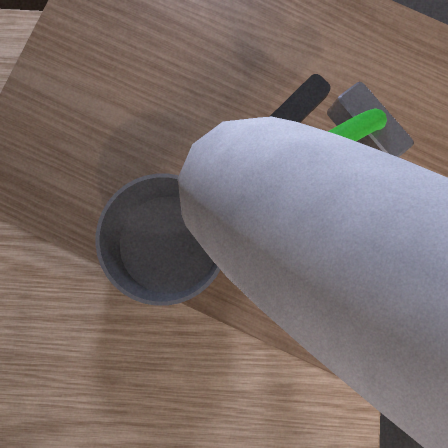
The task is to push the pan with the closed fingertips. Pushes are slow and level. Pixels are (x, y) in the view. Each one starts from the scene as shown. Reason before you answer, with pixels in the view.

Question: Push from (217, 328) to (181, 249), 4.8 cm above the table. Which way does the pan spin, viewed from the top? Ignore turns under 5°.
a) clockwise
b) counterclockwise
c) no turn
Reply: Center of mass: (174, 234)
Looking along the push, its line passes 0.1 cm right of the center of mass.
That leaves almost no lever to turn it.
Answer: c

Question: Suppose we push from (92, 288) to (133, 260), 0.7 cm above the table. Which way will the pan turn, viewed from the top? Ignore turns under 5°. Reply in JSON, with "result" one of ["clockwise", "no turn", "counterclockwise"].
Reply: Center of mass: (174, 234)
Looking along the push, its line passes 0.4 cm left of the center of mass.
That leaves almost no lever to turn it.
Answer: {"result": "no turn"}

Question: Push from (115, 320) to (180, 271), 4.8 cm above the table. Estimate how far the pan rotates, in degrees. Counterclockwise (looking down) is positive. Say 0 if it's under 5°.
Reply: Center of mass: (174, 234)
Looking along the push, its line passes 3.2 cm right of the center of mass.
Pushing on the right turns it counterclockwise.
Answer: 16

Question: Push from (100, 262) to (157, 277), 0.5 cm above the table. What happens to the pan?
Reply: Center of mass: (174, 234)
Looking along the push, its line passes 4.2 cm right of the center of mass.
Pushing on the right turns it counterclockwise.
Answer: It slides, and turns counterclockwise by about 25° (seen from above).

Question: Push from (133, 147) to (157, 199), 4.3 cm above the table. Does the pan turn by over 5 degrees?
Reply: Center of mass: (174, 234)
Looking along the push, its line passes 0.1 cm right of the center of mass.
That leaves almost no lever to turn it.
Answer: No
